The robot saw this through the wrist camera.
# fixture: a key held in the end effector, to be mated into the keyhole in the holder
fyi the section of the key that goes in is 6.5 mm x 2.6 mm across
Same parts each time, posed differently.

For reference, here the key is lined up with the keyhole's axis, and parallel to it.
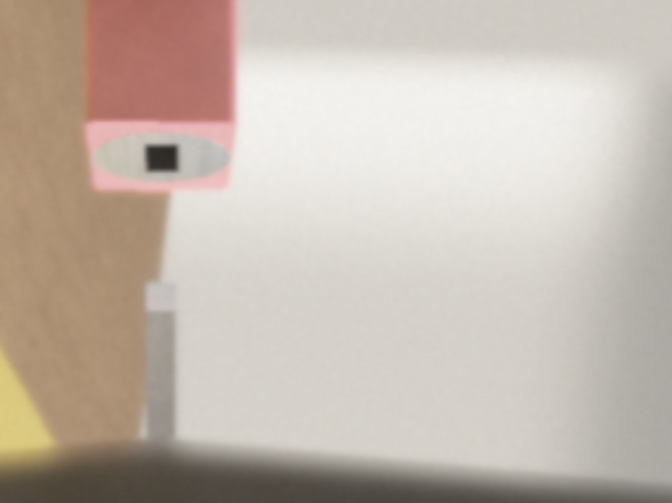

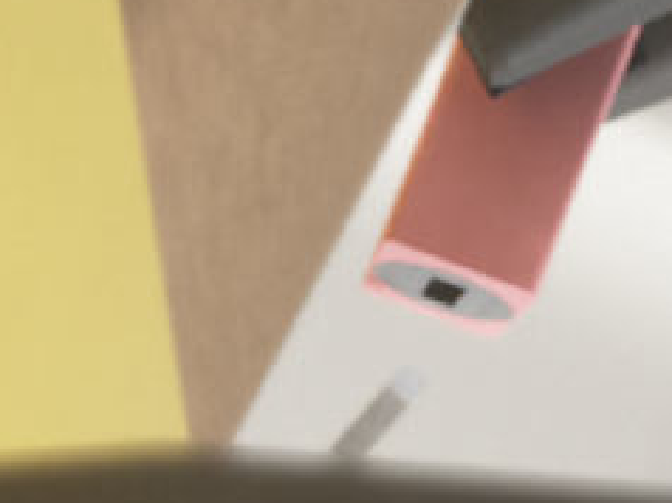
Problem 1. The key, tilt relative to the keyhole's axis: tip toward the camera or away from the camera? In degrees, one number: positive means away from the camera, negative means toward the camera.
0
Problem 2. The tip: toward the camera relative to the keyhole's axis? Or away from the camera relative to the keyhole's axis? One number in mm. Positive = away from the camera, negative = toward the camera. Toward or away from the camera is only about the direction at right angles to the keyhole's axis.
4.7
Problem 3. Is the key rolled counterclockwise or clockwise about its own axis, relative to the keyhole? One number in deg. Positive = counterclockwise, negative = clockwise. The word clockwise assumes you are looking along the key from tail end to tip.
-1
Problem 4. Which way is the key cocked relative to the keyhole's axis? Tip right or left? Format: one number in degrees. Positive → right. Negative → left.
21
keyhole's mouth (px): x=443, y=292

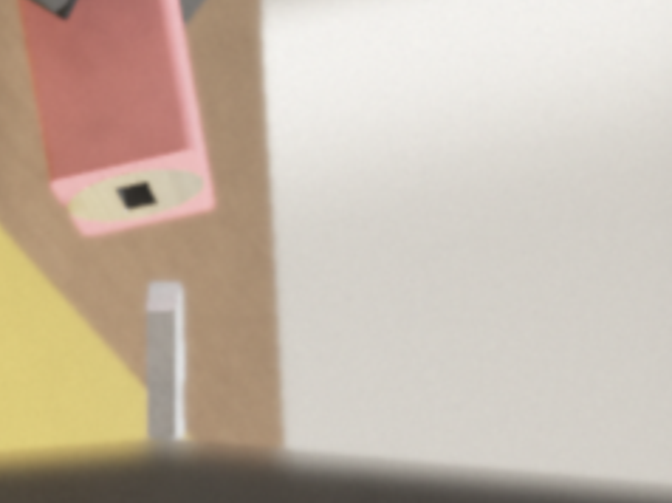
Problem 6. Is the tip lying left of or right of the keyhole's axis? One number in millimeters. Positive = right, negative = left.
1.1
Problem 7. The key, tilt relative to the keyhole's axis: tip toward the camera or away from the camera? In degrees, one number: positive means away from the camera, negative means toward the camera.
1
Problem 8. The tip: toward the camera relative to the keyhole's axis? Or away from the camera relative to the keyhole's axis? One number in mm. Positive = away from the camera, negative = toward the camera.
-0.7
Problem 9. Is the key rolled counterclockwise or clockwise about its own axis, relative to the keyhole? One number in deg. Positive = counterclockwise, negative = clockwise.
-2
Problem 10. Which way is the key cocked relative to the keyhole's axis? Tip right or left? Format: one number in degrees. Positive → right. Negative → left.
10
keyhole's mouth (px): x=136, y=195

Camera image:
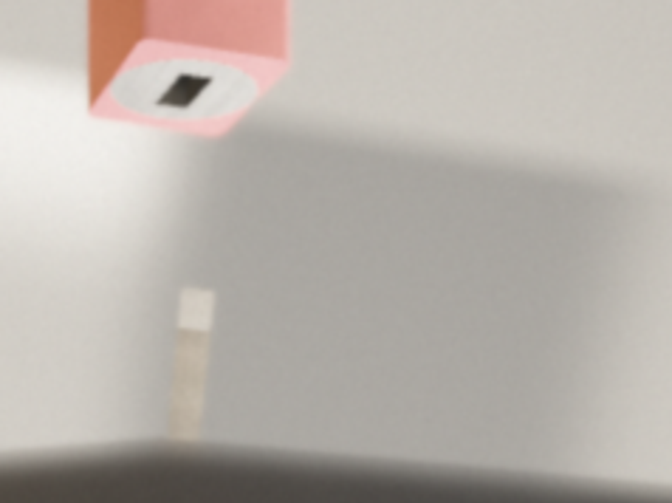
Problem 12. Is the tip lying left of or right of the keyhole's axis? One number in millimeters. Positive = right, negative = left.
1.2
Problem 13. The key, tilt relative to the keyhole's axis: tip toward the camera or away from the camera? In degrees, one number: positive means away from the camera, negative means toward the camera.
-17
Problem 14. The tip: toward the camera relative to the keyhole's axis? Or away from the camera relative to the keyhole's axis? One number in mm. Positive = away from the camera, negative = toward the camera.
-2.8
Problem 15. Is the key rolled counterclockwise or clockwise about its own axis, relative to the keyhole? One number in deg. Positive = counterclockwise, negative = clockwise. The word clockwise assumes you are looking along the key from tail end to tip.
18
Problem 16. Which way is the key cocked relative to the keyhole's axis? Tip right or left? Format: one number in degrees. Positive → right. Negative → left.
6
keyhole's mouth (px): x=183, y=90

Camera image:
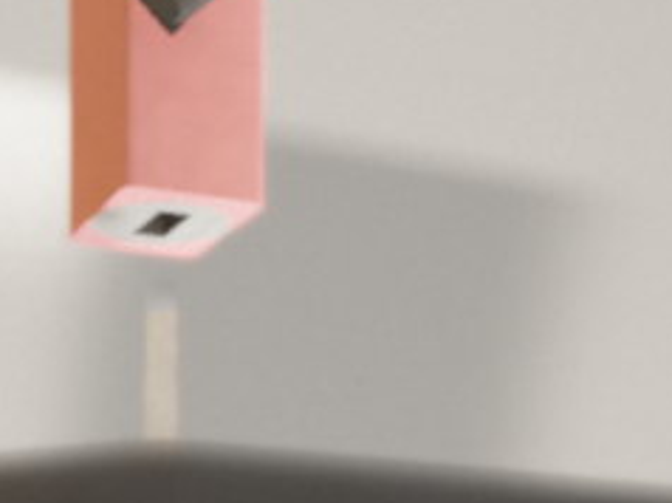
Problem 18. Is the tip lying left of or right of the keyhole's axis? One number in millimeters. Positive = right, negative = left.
0.0
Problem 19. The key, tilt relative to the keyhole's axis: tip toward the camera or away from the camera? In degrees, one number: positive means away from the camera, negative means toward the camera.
0
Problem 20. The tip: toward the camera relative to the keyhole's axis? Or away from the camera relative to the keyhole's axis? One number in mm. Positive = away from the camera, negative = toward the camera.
0.1
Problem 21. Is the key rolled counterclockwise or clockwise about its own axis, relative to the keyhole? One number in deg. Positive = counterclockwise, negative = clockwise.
21
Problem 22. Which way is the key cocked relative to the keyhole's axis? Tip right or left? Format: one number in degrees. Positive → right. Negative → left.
0
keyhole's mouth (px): x=161, y=224

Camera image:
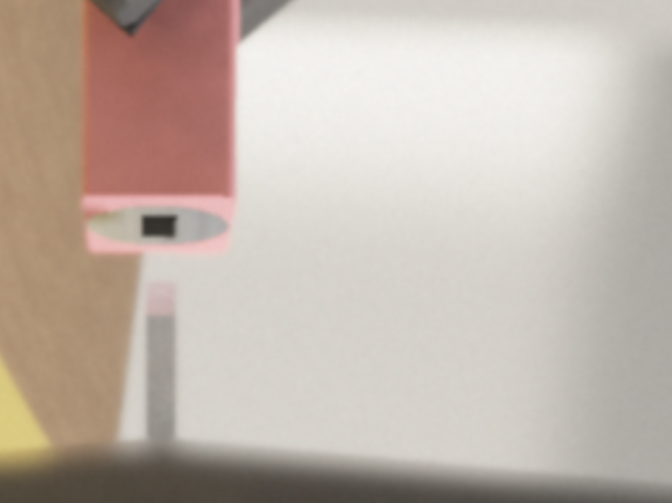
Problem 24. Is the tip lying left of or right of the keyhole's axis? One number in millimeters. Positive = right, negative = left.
0.2
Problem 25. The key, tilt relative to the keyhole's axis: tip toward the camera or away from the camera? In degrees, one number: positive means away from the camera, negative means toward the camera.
-8
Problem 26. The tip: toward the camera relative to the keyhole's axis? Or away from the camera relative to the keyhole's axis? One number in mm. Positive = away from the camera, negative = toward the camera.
-2.8
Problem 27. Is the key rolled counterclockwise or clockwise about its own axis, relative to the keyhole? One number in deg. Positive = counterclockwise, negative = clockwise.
1
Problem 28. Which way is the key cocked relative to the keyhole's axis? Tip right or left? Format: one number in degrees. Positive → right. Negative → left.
0
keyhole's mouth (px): x=159, y=226

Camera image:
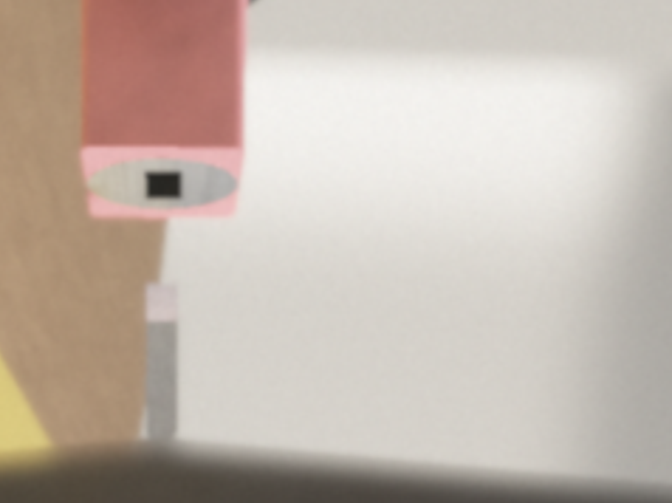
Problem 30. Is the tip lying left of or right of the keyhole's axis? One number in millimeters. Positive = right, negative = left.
-0.1
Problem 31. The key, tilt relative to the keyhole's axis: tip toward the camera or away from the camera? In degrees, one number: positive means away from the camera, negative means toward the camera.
-13
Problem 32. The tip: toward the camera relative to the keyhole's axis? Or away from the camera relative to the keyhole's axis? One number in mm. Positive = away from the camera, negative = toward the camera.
1.9
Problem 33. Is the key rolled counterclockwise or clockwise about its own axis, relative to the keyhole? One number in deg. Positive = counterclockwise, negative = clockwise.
0
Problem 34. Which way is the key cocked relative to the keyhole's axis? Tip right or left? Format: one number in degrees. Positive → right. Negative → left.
0
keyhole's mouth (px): x=163, y=184

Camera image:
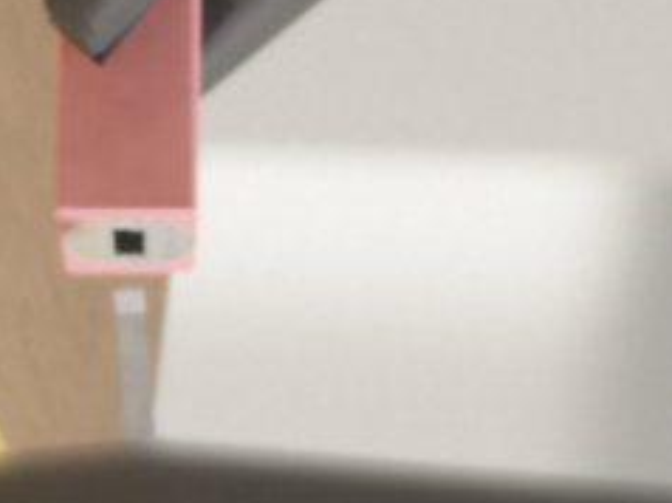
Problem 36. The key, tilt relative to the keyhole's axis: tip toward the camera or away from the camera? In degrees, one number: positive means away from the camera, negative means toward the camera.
2
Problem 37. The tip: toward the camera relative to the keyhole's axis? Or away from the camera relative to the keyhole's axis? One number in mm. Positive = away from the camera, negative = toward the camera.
-3.2
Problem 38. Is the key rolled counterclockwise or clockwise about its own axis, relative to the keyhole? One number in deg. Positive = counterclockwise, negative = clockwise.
0
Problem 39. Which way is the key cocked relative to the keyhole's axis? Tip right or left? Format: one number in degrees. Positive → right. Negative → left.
-5
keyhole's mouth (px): x=129, y=242
